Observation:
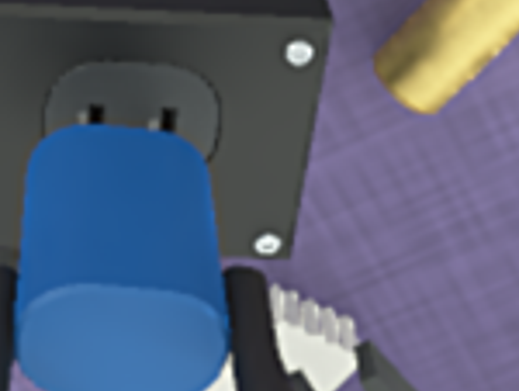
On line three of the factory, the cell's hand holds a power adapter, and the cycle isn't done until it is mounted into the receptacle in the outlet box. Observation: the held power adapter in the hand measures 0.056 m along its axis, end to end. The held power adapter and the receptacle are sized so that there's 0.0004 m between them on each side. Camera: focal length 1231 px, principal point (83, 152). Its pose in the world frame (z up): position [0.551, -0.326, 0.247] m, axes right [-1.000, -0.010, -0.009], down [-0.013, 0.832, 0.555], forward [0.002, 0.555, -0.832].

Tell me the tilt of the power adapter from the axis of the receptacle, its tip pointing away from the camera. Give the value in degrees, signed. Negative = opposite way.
0

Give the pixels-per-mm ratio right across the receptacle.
5.7

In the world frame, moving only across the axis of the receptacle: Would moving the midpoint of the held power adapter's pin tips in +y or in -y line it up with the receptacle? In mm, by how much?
+y, 0.1 mm

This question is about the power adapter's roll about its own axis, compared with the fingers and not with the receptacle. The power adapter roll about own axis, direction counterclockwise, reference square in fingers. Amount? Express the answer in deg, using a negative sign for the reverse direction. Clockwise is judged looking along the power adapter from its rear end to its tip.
-7

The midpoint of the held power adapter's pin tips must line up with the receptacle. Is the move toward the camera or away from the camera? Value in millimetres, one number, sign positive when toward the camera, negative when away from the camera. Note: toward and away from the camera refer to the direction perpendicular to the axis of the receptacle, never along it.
-0.3

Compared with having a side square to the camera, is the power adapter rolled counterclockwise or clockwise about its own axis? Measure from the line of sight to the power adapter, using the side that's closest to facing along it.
clockwise

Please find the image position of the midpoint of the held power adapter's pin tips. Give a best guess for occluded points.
(116, 129)

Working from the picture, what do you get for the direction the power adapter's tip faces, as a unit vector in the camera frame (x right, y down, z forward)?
[0.01, -0.55, 0.83]

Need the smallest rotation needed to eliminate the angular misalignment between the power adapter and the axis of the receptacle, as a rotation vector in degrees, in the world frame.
[0, 0, 0]

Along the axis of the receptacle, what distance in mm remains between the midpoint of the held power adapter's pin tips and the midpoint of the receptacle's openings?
1.8 mm

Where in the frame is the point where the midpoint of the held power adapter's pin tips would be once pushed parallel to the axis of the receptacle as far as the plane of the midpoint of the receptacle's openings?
(115, 123)

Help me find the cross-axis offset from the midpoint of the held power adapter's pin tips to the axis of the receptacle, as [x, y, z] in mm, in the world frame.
[-2.8, 0.1, 0.0]
